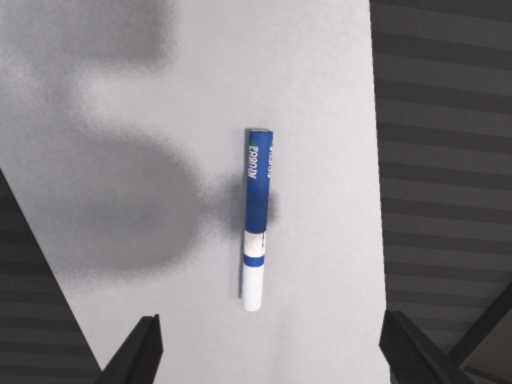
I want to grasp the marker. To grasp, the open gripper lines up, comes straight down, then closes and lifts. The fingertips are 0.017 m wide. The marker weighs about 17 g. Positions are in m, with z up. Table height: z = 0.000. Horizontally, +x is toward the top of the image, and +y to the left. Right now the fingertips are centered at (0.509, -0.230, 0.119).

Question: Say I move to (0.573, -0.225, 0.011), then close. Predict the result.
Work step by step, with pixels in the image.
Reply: Open fingertips: (189, 124) and (315, 124)
Their height above the table: 0.011 m
Way in: clear.
The fingers overlap it by 0.005 m from their tips.
They meet a corner or a slope.
That's too steep for friction to hold.
Answer: It slips out of the fingers as they lift.

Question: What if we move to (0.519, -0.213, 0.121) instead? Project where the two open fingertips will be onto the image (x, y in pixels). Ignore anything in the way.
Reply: (107, 317) and (342, 312)

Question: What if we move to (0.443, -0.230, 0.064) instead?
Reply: (196, 348) and (327, 345)

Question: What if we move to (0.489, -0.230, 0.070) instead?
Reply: (190, 292) and (338, 290)

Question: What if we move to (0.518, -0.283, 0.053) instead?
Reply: (284, 230) and (423, 228)

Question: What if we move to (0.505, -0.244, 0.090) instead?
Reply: (208, 291) and (381, 288)

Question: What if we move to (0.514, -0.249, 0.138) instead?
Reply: (206, 370) and (472, 363)

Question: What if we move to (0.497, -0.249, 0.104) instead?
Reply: (219, 329) and (406, 324)

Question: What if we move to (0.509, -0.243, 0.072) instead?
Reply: (211, 262) and (367, 260)
